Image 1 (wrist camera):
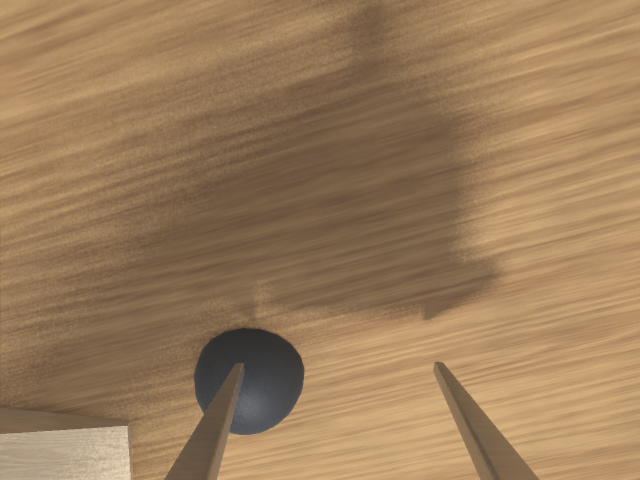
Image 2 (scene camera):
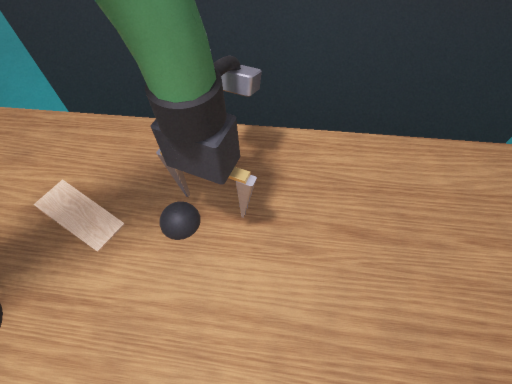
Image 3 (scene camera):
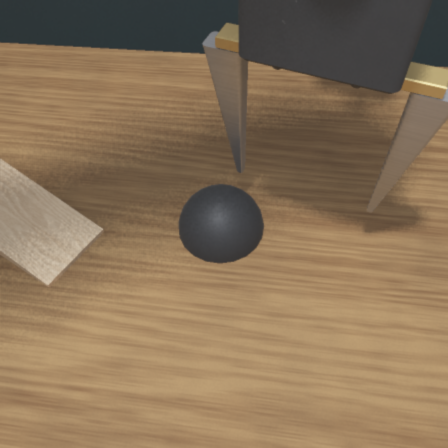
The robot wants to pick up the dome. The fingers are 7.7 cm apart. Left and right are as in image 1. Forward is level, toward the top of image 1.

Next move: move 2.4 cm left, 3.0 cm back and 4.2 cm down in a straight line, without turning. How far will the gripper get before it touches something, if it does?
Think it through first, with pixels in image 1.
Path of the gripper's tip: [339, 367] to [290, 354]
Height above the table: 2.7 cm to -1.6 cm
After 1.2 cm, a finger hits the dome at [237, 368].
Answer: About 1.2 cm
